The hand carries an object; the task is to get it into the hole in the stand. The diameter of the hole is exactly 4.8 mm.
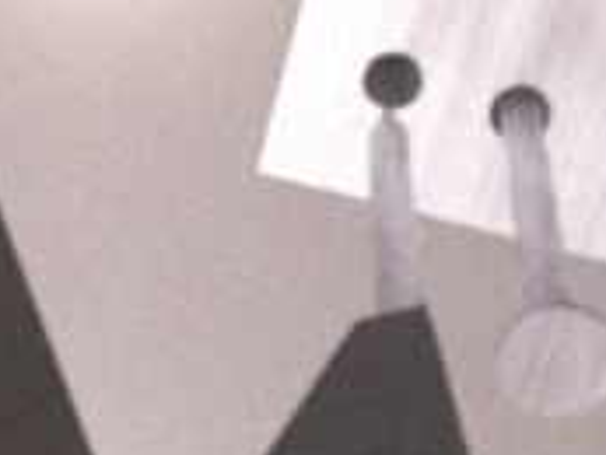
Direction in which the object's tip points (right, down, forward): [0.06, -0.50, 0.86]
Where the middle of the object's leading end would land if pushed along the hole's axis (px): [386, 106]
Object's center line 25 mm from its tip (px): [396, 267]
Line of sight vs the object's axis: 23°
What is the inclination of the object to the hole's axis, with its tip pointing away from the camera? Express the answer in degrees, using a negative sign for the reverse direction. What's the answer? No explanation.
-4
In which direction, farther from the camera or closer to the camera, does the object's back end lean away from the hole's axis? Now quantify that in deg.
Farther, 4°
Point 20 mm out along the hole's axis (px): [390, 179]
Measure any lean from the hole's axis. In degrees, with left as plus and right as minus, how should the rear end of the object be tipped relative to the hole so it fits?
+2°
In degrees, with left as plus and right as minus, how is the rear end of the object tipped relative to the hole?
-2°
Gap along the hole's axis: 1.1 mm
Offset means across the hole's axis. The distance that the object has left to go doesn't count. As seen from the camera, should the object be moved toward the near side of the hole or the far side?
near
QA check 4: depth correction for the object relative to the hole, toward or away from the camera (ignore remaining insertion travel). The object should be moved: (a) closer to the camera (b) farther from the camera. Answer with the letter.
a
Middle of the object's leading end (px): [386, 111]
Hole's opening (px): [392, 81]
